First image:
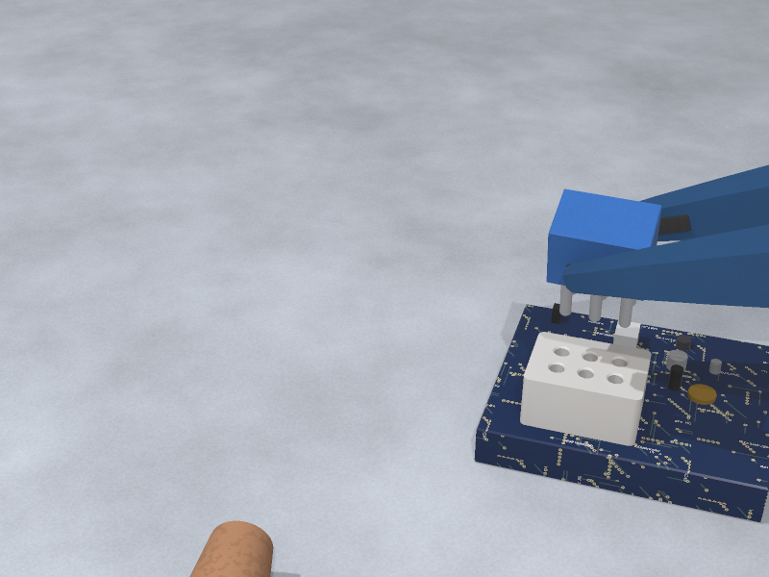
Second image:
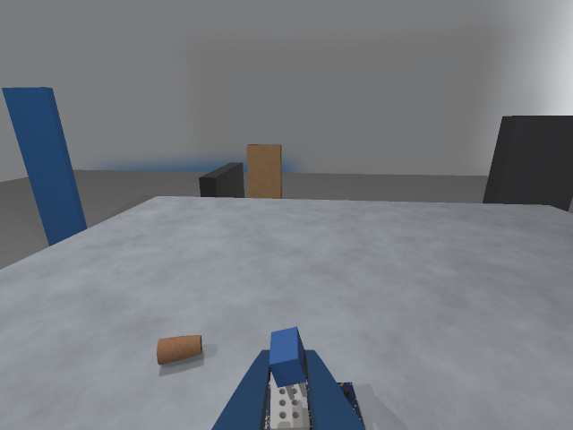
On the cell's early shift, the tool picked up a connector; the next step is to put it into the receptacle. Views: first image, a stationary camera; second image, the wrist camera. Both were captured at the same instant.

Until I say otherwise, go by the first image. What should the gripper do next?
Tilt the connector's upper end 15° away from the camera, pivoting on its leading end. Twist it 2° counterclockwise, as seen from its upper end. Shift the connector 1 mm left and 6 mm toward the camera. Then guide it straight in.

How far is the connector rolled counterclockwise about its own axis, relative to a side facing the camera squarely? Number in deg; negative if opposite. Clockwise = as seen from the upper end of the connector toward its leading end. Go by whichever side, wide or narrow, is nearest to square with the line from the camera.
-8
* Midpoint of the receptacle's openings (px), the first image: (588, 364)
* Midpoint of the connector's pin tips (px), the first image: (597, 306)
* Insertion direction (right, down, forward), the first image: [0.00, 0.84, 0.54]
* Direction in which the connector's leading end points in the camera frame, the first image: [0.08, 0.68, 0.73]
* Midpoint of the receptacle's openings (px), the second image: (288, 402)
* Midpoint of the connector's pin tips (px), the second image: (297, 384)
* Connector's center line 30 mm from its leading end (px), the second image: (285, 347)
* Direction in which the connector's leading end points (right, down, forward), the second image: [0.27, 0.91, 0.31]
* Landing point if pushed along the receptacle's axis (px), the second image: (297, 402)
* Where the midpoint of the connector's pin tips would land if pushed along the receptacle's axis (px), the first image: (591, 352)

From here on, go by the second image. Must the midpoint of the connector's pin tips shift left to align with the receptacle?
Yes

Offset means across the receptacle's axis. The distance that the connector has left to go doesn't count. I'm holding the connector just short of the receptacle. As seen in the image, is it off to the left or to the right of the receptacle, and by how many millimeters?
To the right, 6 mm
